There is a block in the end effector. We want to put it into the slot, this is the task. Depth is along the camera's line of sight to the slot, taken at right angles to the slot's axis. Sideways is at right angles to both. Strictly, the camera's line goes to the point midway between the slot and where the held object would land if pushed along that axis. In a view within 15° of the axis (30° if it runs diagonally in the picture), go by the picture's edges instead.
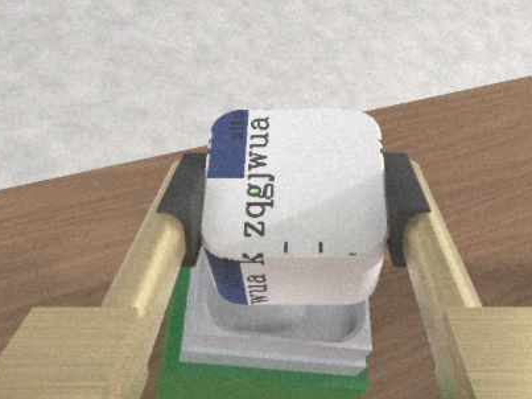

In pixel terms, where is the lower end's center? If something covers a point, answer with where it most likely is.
[295, 232]
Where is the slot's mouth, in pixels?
[286, 260]
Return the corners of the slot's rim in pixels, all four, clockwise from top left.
[217, 187], [353, 208], [362, 340], [203, 324]
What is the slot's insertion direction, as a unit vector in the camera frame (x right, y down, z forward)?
[-0.26, 0.56, 0.78]
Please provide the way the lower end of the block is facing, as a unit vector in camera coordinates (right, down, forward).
[0.00, 0.56, 0.83]
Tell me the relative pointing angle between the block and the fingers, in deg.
60°
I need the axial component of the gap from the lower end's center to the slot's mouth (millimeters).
16.0 mm
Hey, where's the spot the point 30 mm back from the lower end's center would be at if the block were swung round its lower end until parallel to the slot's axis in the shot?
[319, 185]
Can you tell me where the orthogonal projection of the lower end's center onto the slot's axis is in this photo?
[297, 239]
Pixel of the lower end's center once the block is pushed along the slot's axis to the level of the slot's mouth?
[285, 253]
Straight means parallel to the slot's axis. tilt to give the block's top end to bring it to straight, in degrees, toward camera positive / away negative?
-8°
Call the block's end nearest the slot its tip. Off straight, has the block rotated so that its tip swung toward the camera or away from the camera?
Away from the camera
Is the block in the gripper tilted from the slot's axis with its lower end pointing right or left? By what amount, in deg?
right, 13°
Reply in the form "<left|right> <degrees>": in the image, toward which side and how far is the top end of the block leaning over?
left 13
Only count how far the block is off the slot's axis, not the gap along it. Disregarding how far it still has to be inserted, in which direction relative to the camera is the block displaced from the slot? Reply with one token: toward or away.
away
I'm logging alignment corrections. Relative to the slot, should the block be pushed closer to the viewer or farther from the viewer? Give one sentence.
It should be pushed closer to the viewer.
